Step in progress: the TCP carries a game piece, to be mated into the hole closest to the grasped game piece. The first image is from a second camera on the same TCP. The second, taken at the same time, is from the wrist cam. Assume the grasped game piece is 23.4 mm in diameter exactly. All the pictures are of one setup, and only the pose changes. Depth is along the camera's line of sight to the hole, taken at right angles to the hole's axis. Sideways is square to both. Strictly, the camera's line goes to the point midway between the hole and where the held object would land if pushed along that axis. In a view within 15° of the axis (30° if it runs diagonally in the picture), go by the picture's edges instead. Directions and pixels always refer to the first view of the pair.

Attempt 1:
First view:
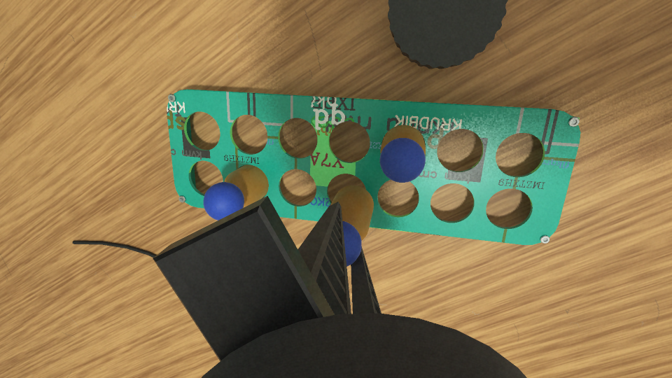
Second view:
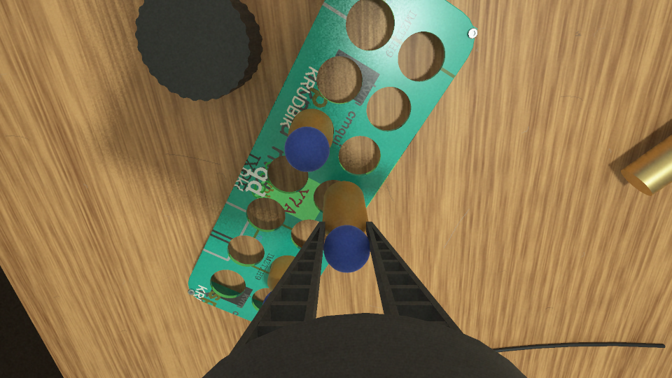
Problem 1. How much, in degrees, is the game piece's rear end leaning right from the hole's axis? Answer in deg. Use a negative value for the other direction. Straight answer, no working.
+1
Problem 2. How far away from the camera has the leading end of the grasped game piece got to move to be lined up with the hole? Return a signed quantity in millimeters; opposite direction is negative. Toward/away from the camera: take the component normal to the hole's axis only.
-2
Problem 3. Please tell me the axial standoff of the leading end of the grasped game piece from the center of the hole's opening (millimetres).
7 mm

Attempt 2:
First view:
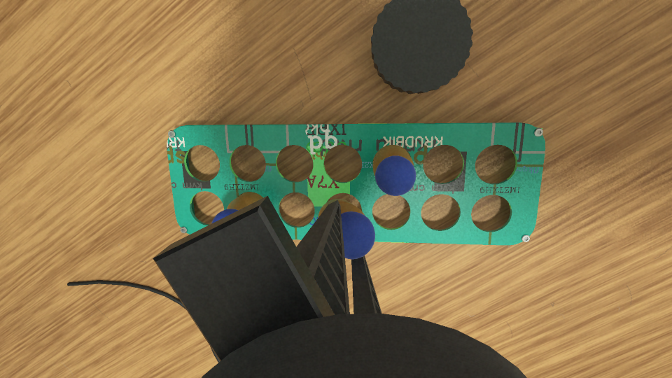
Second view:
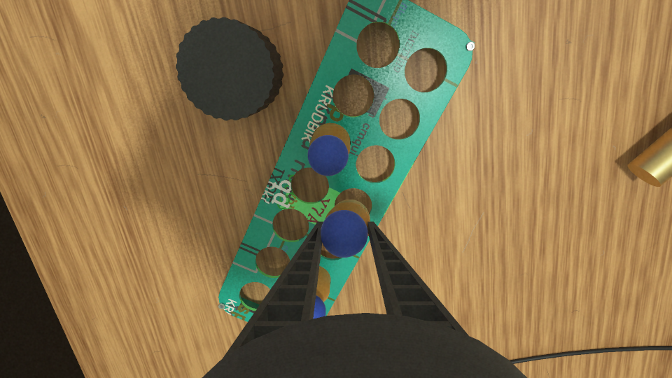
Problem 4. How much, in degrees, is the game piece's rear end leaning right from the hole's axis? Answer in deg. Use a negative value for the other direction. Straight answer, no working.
+9
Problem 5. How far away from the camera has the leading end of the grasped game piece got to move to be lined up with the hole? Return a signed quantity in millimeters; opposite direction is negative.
+2
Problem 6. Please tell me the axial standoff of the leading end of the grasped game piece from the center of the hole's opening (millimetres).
21 mm
